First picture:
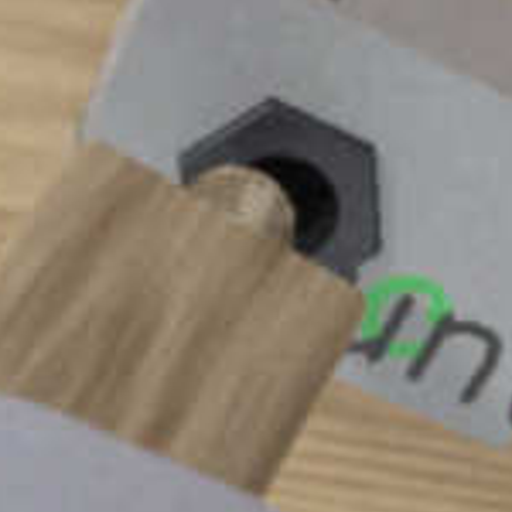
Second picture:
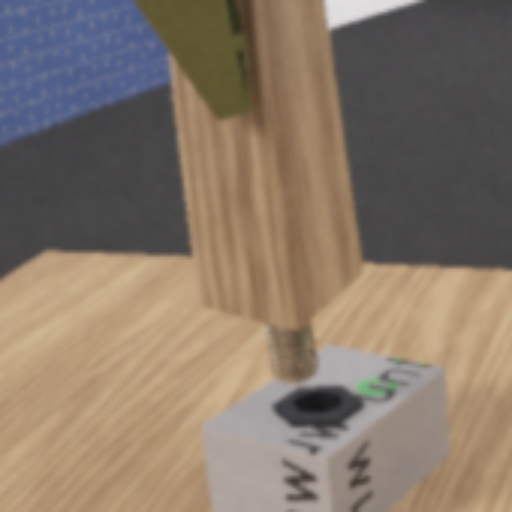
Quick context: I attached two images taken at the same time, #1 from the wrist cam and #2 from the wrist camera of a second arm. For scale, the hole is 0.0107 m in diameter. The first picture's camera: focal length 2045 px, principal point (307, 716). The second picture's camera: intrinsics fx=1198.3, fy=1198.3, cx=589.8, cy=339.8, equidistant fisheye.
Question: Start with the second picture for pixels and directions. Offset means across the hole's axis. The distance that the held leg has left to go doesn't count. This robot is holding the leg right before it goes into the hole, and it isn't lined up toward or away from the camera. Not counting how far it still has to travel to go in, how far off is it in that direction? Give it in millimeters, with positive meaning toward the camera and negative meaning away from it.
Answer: +2 mm
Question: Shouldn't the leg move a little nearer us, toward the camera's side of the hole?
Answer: No
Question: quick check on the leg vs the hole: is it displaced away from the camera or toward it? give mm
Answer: toward the camera, 2 mm
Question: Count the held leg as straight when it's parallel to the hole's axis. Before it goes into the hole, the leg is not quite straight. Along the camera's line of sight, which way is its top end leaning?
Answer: Toward the camera
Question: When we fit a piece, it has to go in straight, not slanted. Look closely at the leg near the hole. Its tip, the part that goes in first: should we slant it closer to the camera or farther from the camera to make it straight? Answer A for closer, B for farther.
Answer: A
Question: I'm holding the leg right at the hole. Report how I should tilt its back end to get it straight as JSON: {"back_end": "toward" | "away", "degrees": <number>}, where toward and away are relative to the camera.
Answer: {"back_end": "away", "degrees": 11}
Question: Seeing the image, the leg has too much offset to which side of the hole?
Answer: The left
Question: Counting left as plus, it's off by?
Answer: 4 mm
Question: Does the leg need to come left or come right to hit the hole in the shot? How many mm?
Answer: Right, 4 mm
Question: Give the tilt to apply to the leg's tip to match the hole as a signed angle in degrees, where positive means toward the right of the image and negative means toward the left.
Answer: -4°
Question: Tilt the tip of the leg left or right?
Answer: Left
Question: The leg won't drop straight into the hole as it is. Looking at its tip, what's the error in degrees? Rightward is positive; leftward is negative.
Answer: +4°
